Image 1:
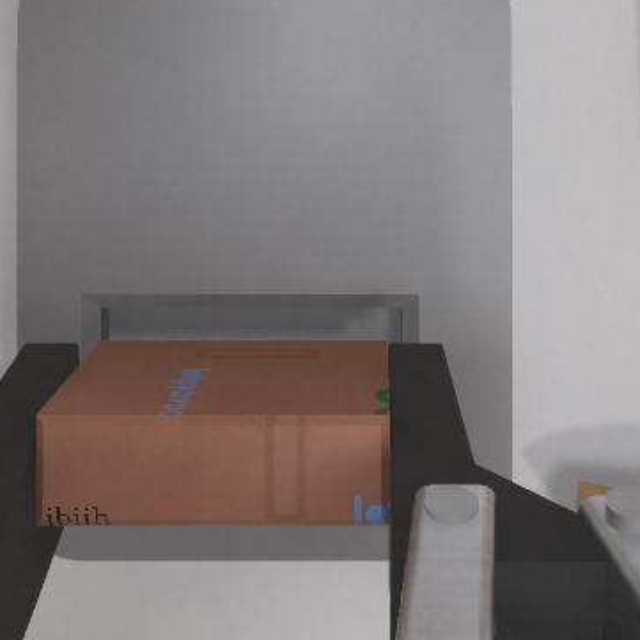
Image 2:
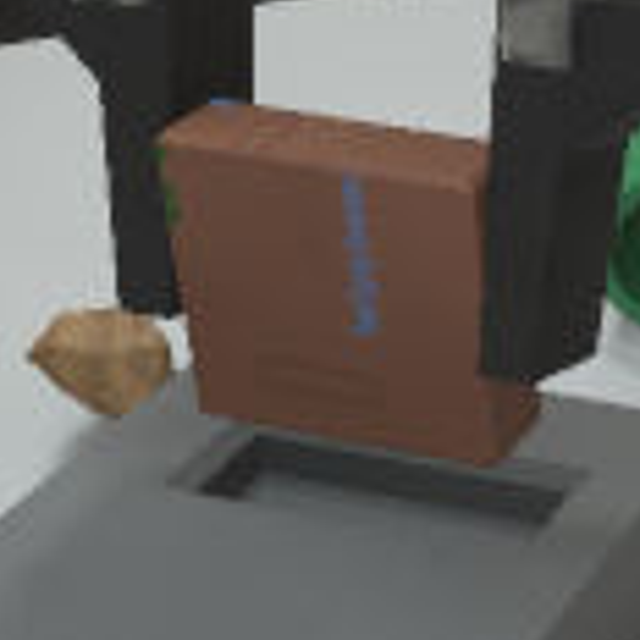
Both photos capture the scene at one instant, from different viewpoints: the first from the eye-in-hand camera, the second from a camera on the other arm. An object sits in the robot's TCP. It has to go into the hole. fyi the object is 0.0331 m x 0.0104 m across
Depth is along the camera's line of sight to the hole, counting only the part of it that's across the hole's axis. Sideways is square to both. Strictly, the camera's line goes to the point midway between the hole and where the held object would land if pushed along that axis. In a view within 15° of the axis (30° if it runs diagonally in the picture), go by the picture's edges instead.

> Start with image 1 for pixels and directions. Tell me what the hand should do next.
It's lined up and straight, so slide it straight in.
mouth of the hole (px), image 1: [250, 369]
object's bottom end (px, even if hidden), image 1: [244, 383]
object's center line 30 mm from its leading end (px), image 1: [213, 469]
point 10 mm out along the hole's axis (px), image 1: [241, 391]
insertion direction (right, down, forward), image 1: [0.00, 0.01, 1.00]
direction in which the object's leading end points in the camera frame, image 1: [0.00, 0.01, 1.00]
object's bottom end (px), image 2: [371, 422]
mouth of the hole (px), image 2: [378, 478]
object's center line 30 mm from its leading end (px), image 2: [338, 145]
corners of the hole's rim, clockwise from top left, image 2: [184, 479], [255, 417], [569, 476], [510, 544]
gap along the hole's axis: 6.6 mm
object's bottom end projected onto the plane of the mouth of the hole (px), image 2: [378, 478]
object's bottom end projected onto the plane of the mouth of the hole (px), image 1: [250, 369]

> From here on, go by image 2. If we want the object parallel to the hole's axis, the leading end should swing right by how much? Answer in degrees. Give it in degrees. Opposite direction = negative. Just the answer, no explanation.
0

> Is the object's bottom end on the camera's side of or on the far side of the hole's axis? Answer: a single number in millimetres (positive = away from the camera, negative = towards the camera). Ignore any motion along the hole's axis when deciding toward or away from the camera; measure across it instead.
0.0
